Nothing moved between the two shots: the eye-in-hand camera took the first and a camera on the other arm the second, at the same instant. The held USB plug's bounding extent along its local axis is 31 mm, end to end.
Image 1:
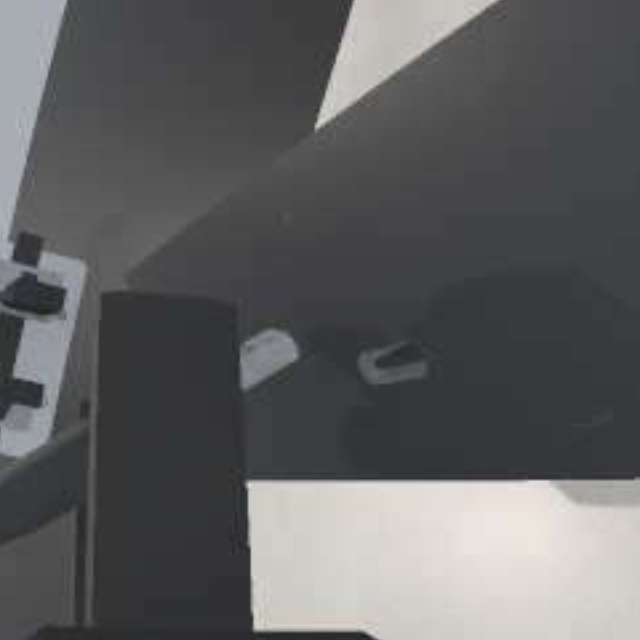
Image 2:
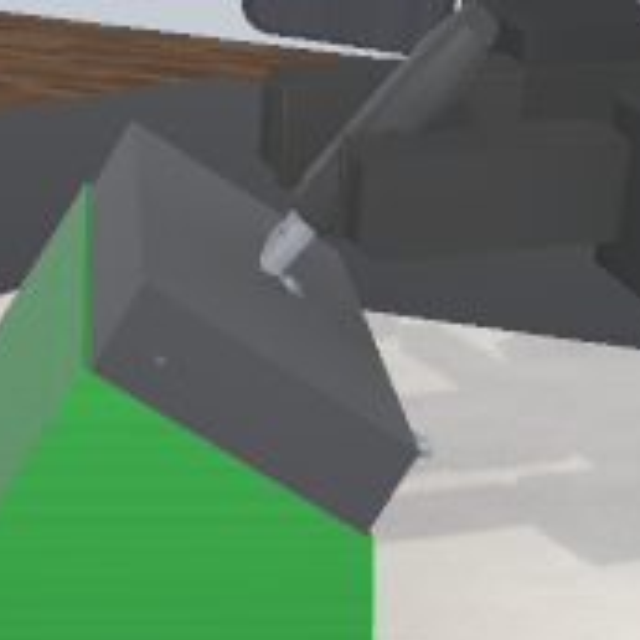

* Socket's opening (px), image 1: (391, 364)
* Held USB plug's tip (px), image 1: (285, 341)
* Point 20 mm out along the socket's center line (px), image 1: (168, 481)
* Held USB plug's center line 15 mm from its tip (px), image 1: (130, 432)
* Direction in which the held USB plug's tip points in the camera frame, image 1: [0.86, -0.51, -0.03]
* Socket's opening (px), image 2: (291, 285)
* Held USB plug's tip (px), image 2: (273, 255)
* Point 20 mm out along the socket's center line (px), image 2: (397, 114)
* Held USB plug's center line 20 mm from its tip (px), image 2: (402, 110)
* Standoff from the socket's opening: 3 mm
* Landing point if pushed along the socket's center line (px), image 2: (258, 279)
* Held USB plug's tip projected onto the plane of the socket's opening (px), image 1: (310, 329)

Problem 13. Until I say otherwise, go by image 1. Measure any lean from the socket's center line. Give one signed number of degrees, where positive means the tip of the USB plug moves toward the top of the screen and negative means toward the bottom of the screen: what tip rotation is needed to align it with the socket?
-4

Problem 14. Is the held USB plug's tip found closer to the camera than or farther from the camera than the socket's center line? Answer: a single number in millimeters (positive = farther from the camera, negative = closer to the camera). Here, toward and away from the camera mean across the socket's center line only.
9

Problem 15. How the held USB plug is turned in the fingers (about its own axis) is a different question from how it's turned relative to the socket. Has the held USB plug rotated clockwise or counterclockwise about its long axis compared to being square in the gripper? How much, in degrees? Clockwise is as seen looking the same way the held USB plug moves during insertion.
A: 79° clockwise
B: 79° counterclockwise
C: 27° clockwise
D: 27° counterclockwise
C

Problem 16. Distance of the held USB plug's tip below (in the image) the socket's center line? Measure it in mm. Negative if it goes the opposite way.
-5

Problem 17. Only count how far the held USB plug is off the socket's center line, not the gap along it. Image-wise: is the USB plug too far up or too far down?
Too far up

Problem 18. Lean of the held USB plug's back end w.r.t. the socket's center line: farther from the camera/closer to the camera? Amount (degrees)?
19° farther

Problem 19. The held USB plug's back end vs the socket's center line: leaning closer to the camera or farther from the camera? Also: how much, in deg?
19° farther

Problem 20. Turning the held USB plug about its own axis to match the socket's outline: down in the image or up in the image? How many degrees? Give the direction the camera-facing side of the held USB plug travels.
4° up

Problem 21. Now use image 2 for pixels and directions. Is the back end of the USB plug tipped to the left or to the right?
right

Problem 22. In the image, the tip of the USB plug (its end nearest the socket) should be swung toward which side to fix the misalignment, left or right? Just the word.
right

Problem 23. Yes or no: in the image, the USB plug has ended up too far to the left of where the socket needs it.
Yes
